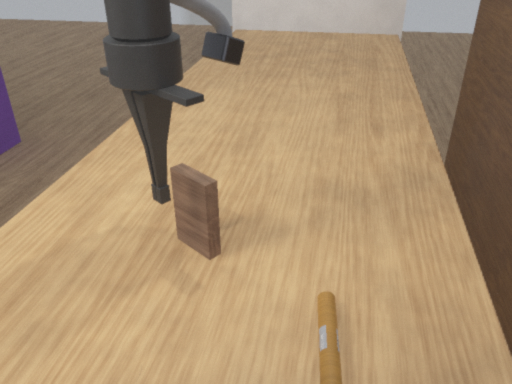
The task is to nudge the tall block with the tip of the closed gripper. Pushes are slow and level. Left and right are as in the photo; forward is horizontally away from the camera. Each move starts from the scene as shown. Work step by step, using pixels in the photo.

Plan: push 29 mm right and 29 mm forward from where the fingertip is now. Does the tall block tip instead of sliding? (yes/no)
Center of mass: (196, 211)
Path: (162, 200) to (196, 184)
The push is 73 mm up, and the edge of the base is 8 mm past the center of mass.
Tipping takes table friction over about 0.1, and most tables have more.
Answer: yes

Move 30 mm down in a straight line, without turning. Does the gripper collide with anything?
Path of the gripper's tip: (162, 200) to (165, 226)
Height above the table: 73 mm to 43 mm
Nothing is in the way.
Answer: No
